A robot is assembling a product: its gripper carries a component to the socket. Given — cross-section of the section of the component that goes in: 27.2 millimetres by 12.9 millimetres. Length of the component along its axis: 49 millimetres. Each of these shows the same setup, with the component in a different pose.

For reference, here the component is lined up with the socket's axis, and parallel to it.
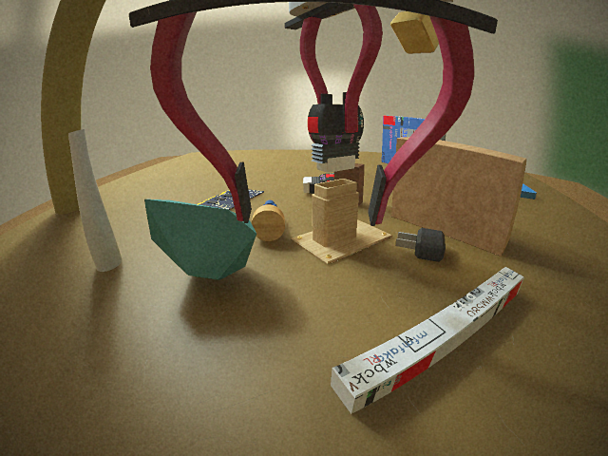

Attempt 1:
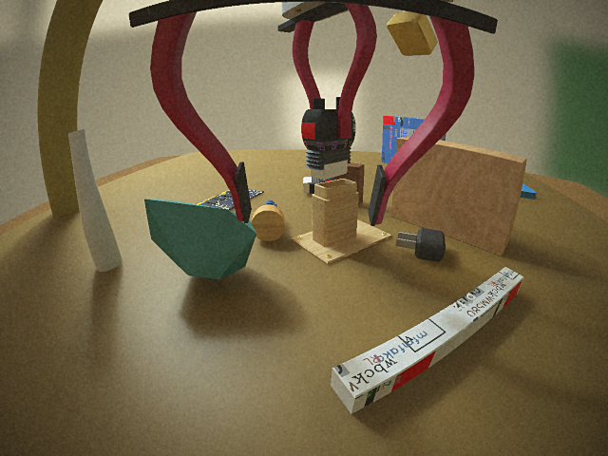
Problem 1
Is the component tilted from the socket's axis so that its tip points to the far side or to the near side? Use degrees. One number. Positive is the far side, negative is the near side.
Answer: 0

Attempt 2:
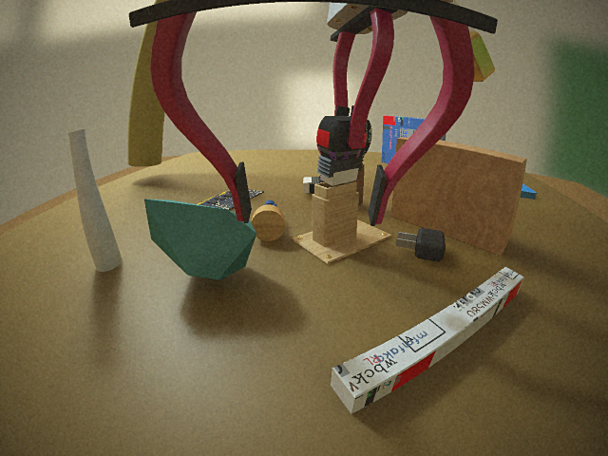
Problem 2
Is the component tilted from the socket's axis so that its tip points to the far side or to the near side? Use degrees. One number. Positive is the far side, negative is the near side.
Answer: 7

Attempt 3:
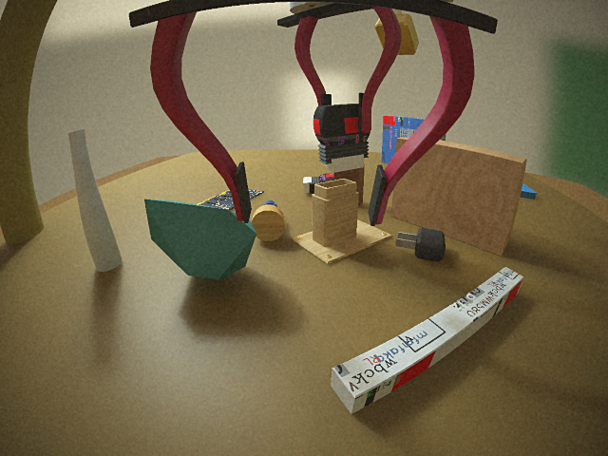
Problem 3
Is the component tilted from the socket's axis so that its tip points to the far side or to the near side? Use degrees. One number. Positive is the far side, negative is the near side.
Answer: 4

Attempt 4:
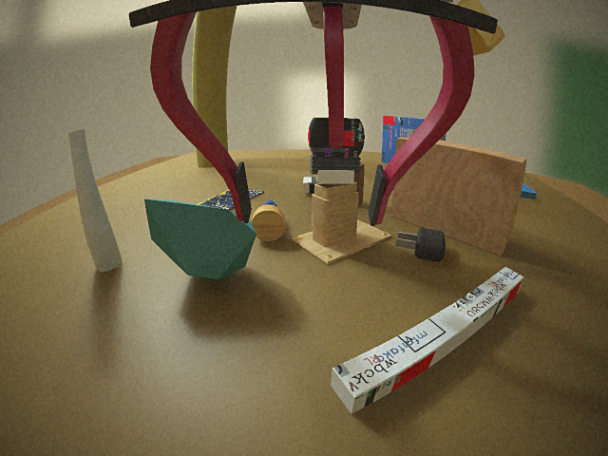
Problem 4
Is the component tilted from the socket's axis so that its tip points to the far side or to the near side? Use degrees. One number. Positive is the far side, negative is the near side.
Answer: -3

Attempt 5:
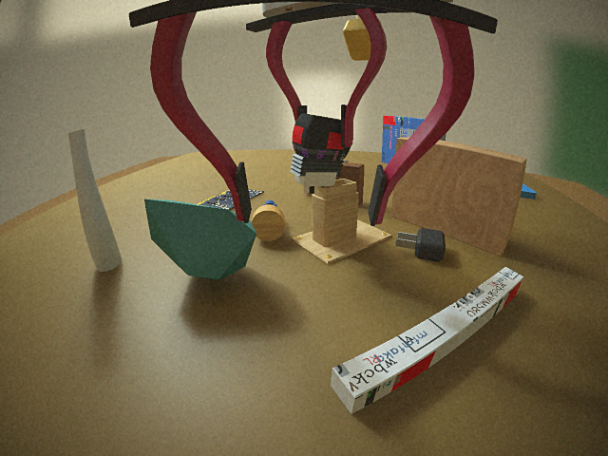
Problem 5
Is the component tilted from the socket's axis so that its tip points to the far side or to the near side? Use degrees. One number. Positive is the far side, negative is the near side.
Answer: 0

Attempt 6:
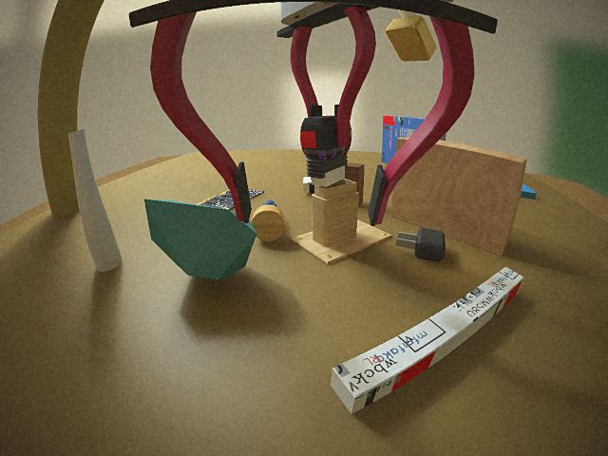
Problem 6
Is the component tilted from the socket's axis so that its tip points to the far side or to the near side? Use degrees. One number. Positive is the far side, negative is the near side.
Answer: 1

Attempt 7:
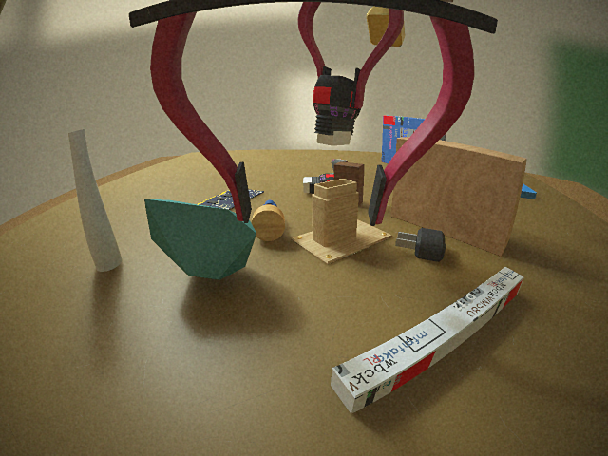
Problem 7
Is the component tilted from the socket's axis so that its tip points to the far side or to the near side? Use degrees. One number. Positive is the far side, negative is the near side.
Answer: -1
